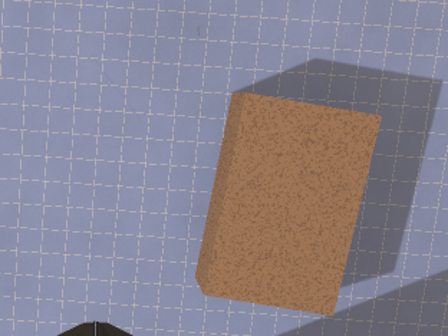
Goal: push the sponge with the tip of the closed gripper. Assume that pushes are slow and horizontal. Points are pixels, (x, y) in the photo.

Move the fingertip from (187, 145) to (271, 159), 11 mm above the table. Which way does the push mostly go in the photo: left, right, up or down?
right

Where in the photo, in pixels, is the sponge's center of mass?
(281, 202)

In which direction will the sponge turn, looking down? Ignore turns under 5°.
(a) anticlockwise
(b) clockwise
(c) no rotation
b
